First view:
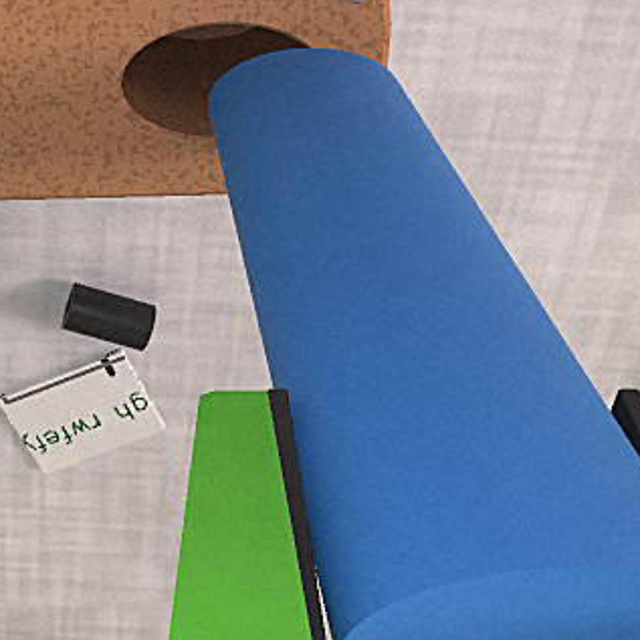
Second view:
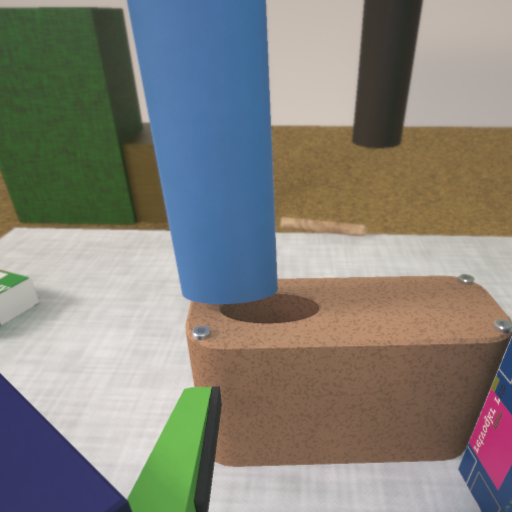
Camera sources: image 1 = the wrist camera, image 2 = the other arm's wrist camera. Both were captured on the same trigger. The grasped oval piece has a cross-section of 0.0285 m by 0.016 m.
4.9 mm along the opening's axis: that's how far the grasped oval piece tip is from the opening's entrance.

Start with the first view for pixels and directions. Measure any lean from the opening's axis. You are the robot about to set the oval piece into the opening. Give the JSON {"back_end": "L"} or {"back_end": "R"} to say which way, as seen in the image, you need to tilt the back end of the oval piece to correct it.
{"back_end": "L"}
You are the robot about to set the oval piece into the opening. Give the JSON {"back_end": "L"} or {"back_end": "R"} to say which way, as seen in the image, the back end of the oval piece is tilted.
{"back_end": "R"}
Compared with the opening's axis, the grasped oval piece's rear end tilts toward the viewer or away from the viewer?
Away
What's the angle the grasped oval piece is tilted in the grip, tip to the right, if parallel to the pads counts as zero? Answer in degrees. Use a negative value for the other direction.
-2
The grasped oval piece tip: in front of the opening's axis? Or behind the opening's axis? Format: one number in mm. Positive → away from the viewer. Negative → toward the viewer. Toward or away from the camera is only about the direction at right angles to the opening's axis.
4.7
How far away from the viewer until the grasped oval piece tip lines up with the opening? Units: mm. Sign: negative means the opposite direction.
-4.7
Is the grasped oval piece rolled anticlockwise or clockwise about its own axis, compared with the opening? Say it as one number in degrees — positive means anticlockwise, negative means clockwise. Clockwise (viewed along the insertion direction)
-2
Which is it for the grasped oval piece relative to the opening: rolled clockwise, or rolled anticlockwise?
Clockwise
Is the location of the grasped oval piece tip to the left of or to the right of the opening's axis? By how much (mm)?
11.0 mm right
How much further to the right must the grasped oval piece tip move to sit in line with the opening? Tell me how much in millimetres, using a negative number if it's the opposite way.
-11.0
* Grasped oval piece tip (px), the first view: (305,101)
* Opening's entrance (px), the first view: (221,82)
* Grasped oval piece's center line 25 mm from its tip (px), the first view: (337,176)
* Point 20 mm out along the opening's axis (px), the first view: (231,133)
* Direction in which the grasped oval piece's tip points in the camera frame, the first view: [-0.03, -0.55, 0.84]
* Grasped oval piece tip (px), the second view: (229,290)
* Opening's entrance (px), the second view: (270,306)
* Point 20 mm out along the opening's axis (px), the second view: (269,243)
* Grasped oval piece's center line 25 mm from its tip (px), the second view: (220,205)
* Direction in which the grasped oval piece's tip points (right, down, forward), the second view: [0.04, 0.80, 0.60]
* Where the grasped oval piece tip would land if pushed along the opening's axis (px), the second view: (231,305)
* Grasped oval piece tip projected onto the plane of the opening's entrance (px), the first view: (300,89)
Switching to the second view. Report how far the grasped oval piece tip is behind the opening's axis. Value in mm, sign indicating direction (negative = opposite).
1.8
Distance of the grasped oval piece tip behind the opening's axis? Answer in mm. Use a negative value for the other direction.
1.8
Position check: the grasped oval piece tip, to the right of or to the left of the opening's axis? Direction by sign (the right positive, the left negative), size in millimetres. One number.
-11.8
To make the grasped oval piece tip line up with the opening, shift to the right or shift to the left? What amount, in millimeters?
11.8 mm right
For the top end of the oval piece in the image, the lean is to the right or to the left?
left
